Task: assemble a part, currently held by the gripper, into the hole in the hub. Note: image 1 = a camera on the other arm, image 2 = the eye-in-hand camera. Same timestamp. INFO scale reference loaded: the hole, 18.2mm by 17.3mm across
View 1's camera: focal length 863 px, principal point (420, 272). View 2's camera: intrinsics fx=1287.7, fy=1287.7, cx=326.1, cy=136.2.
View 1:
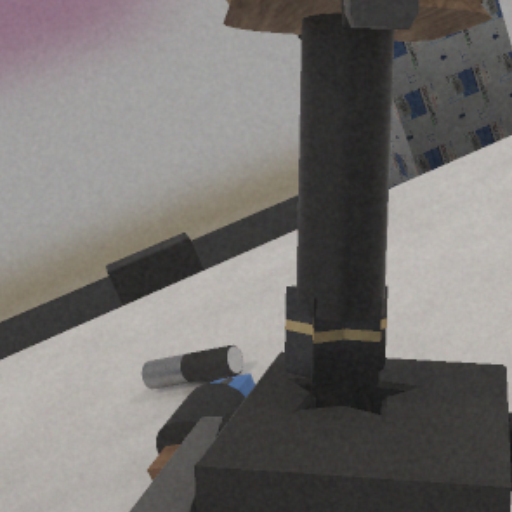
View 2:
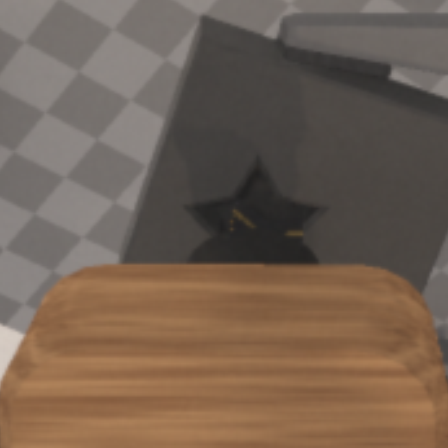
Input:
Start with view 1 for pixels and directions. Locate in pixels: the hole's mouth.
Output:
(350, 390)

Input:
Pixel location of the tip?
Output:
(338, 375)

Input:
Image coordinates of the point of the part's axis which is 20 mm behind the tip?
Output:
(341, 243)

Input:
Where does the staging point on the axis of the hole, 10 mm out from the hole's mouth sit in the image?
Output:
(351, 327)

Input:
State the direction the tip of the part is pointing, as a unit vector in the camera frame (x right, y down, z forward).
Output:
[-0.04, 0.99, 0.15]

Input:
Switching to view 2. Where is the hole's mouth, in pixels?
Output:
(256, 228)

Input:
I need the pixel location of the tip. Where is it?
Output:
(256, 247)

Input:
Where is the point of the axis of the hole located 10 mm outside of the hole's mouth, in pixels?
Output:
(258, 254)

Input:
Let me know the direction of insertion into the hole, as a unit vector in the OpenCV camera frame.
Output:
[-0.09, -0.28, 0.96]

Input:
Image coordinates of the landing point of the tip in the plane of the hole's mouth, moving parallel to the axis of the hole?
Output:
(255, 241)

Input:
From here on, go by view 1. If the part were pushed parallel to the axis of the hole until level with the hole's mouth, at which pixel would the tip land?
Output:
(338, 390)

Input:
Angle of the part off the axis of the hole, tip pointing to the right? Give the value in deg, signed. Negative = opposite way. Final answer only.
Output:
-1

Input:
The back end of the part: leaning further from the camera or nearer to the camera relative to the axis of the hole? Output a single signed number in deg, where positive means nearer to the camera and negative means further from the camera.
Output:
-4

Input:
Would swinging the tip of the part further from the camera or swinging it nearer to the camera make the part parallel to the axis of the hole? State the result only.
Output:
further

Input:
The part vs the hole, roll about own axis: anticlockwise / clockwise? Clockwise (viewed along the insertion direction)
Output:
anticlockwise

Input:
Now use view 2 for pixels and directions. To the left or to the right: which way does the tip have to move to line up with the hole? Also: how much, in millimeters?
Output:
0.3 mm right

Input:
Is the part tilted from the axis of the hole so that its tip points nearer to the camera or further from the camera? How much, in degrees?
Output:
2° further

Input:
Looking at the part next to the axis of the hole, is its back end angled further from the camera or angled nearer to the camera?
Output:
nearer
